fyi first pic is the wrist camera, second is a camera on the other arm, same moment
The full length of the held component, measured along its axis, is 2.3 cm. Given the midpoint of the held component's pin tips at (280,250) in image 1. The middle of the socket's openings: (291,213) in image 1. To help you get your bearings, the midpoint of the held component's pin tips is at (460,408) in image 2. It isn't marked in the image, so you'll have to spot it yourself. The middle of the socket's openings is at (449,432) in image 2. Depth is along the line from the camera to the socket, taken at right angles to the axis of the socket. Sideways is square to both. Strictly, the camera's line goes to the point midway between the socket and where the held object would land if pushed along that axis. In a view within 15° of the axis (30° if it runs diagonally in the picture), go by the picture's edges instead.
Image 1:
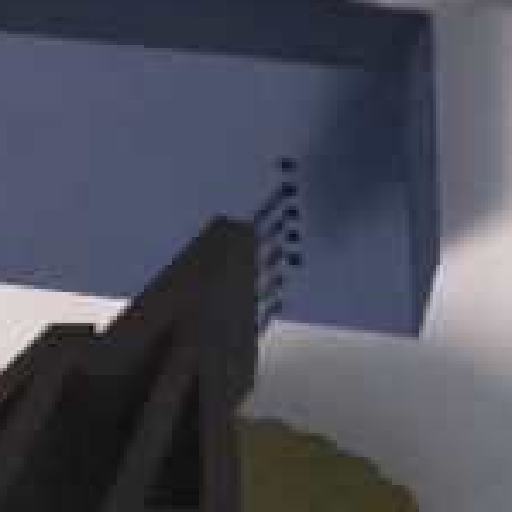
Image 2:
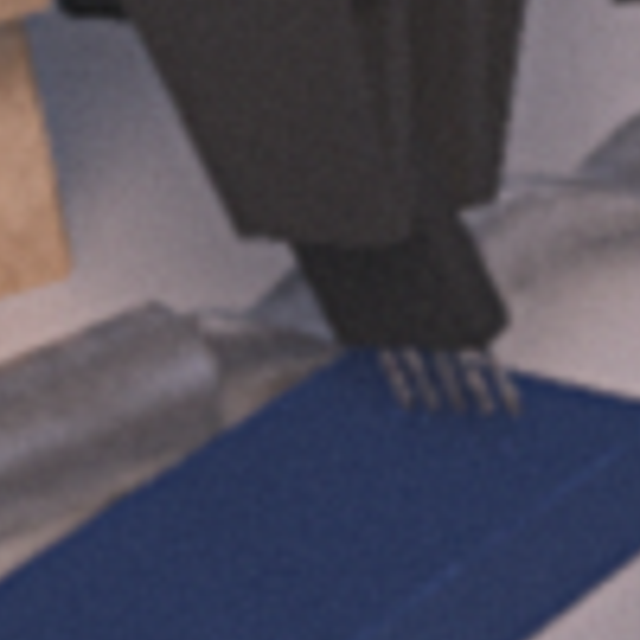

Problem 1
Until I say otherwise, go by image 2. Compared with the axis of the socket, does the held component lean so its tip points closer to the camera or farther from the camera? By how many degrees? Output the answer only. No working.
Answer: Farther, 2 degrees
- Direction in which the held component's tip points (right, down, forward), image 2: [0.38, 0.78, 0.50]
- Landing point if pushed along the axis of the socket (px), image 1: (289,228)
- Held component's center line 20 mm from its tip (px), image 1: (125,426)
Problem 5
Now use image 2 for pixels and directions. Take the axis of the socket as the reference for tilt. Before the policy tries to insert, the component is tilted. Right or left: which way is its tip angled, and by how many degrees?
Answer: Right, 16 degrees
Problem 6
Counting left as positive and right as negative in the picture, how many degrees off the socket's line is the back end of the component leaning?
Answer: 16°
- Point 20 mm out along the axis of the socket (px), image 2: (409,168)
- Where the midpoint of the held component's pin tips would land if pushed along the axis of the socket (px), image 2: (465,438)
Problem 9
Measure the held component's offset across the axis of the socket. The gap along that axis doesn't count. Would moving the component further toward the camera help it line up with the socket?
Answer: No
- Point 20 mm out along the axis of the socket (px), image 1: (199,434)
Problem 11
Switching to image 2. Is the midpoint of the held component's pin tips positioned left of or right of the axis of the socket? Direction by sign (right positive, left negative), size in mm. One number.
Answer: 1.0
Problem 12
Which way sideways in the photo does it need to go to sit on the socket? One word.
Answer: left
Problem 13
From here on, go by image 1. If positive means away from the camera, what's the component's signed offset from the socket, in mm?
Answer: +1.7 mm
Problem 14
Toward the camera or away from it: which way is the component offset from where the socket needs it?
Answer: Away
